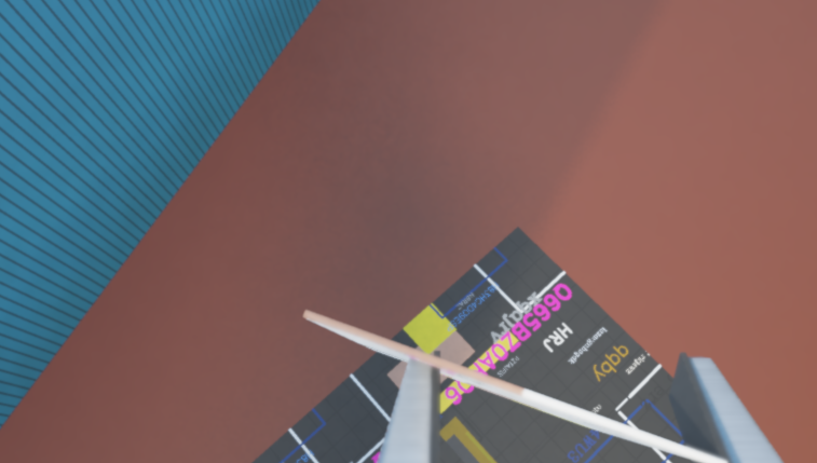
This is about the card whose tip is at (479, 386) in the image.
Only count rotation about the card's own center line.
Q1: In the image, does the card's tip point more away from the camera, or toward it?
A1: Away
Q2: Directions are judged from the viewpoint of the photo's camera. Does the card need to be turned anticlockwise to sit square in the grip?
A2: Yes
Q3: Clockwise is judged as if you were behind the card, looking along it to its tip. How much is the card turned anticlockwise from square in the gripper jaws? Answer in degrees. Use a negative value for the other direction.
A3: -19
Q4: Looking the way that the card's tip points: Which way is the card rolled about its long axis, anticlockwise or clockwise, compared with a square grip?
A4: Clockwise
